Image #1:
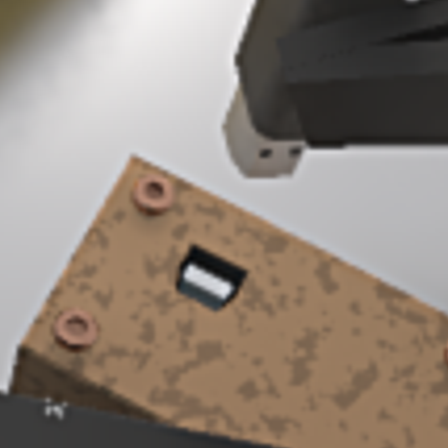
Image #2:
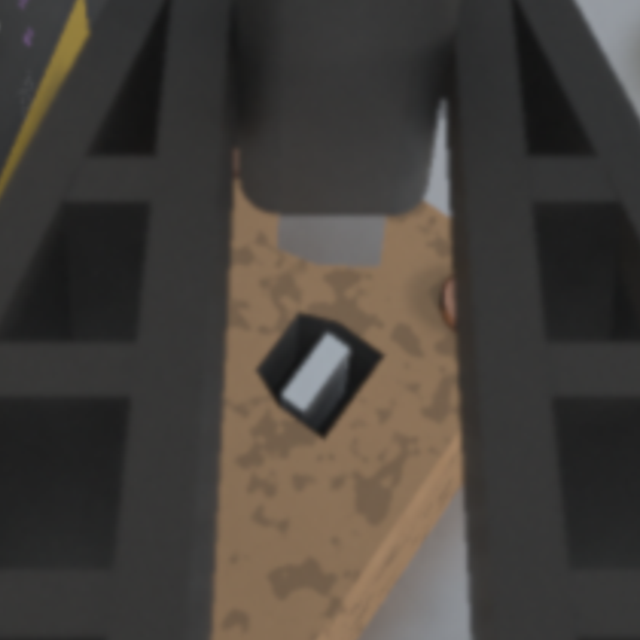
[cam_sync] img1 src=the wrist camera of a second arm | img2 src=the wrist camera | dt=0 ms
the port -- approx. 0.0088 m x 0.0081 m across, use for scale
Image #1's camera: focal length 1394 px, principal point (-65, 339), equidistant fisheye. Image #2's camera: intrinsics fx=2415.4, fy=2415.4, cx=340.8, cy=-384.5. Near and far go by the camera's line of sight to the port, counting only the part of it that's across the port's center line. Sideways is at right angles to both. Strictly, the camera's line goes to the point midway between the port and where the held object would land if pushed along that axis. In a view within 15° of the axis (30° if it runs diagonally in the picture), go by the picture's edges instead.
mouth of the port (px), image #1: (208, 279)
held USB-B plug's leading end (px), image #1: (261, 152)
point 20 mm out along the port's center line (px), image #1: (242, 205)
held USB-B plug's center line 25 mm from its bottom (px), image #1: (318, 20)
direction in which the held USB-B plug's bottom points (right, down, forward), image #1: [-0.04, 0.42, 0.91]
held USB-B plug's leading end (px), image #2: (328, 213)
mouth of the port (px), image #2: (316, 368)
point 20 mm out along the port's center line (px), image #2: (322, 281)
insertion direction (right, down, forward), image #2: [-0.03, 0.58, 0.81]
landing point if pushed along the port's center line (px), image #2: (317, 361)
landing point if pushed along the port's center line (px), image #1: (204, 278)

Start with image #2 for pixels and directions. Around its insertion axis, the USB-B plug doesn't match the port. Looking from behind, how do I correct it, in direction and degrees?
Clockwise by 36°

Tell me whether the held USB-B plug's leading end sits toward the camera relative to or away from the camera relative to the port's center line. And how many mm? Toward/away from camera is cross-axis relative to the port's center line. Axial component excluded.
away, 0.6 mm

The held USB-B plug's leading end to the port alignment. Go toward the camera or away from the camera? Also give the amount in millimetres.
toward, 0.6 mm

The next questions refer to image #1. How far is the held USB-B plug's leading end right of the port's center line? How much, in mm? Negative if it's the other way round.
-0.6
